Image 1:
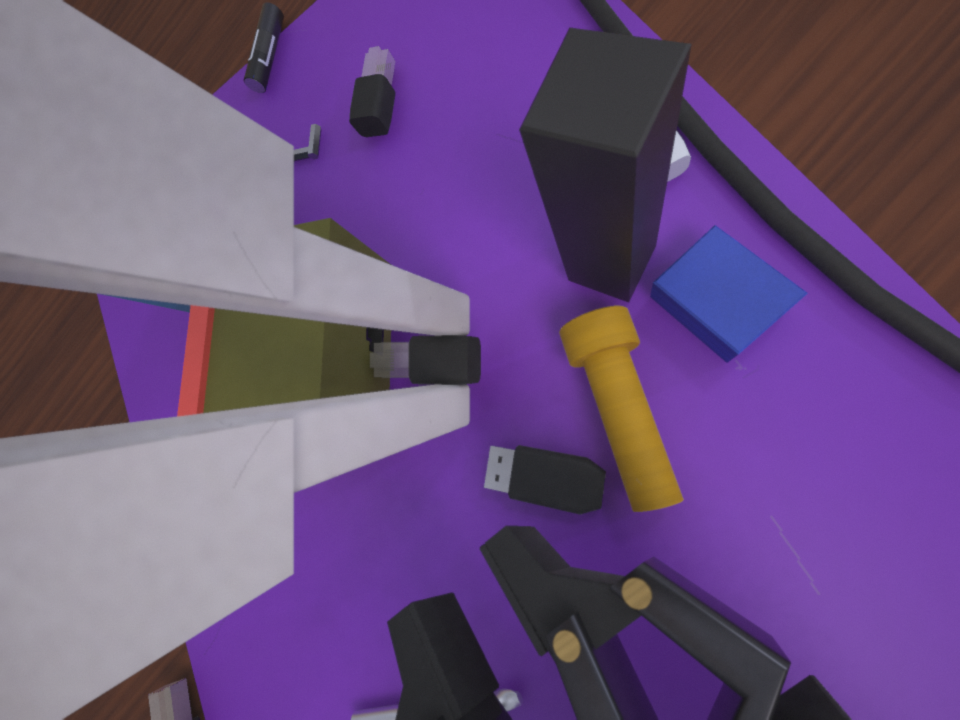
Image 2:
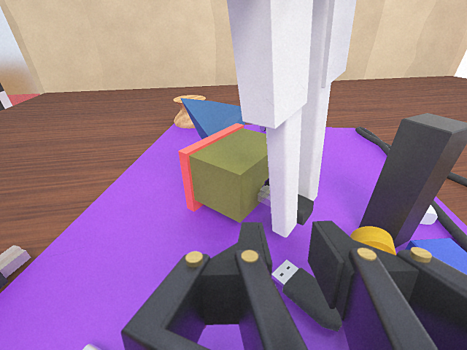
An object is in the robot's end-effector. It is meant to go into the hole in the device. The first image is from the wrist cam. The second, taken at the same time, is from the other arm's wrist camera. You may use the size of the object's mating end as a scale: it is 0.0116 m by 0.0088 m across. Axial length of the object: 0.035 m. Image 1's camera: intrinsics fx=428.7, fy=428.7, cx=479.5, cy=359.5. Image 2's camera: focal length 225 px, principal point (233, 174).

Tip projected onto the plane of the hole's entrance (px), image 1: (374, 360)
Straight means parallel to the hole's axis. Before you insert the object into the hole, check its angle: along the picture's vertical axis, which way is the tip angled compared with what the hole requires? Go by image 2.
Up
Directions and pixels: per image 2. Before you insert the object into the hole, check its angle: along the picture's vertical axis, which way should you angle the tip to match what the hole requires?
Down
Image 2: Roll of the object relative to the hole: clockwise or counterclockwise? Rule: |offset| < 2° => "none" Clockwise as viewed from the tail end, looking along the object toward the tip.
Counterclockwise
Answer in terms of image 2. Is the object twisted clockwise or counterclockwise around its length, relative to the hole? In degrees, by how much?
10° counterclockwise
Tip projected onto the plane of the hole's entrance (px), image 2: (259, 191)
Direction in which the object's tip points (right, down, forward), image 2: [-0.75, -0.32, 0.57]
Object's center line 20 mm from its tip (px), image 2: (286, 203)
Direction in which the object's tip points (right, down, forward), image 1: [-0.94, 0.00, 0.34]
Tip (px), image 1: (378, 359)
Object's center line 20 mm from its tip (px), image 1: (430, 359)
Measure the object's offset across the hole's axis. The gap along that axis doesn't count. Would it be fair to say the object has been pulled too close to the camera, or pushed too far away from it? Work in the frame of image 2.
pulled
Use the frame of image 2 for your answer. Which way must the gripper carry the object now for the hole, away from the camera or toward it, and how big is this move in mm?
Away from the camera, 8.3 mm.
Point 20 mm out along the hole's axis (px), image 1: (428, 328)
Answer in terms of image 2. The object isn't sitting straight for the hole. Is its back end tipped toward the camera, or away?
Toward
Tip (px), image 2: (262, 192)
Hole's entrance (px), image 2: (266, 186)
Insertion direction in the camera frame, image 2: [-0.80, -0.31, 0.51]
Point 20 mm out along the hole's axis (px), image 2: (291, 196)
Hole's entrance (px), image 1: (376, 333)
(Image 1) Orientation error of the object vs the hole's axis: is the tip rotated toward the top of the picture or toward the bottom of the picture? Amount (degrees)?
4° up
